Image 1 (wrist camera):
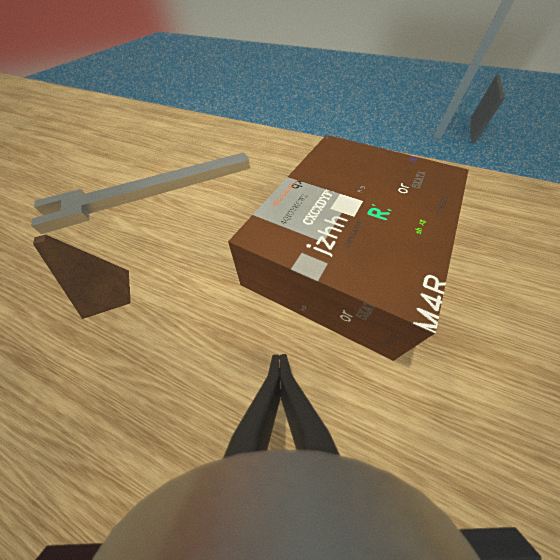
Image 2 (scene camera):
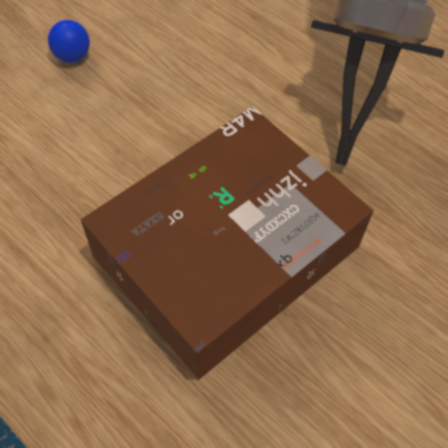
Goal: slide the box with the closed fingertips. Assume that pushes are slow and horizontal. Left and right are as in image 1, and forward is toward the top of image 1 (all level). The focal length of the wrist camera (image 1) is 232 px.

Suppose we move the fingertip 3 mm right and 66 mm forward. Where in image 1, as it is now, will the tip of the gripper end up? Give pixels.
[283, 280]

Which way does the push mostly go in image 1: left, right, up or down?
up

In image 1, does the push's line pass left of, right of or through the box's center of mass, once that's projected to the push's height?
Left of it

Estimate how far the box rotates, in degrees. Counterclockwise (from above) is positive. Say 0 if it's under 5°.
-9

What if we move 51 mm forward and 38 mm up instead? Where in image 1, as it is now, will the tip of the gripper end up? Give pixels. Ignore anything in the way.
[279, 268]

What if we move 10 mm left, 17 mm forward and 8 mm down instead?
[265, 343]

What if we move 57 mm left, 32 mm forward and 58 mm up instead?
[169, 274]

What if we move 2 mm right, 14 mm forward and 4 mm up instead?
[283, 342]

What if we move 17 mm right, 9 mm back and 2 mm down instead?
[306, 380]

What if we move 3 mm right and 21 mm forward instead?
[284, 334]
